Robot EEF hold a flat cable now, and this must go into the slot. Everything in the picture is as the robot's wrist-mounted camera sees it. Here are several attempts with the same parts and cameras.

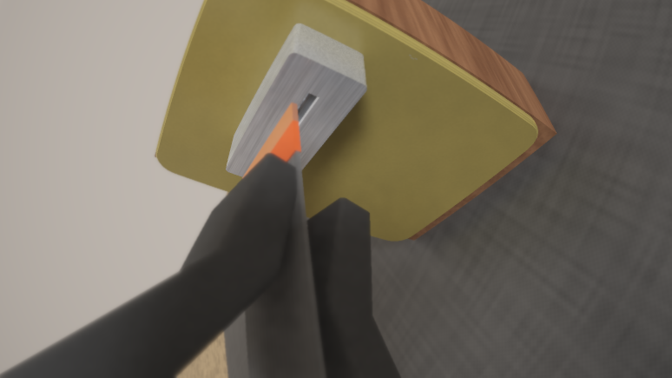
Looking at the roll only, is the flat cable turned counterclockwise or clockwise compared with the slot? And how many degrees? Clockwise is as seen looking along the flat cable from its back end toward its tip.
1 degree clockwise

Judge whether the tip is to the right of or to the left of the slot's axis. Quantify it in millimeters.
3.7 mm left

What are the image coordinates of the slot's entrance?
[287, 133]

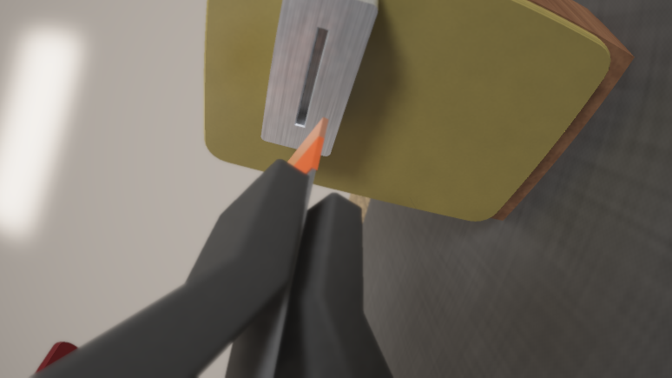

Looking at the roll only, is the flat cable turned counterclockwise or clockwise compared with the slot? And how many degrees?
16 degrees clockwise

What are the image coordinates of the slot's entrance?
[310, 81]
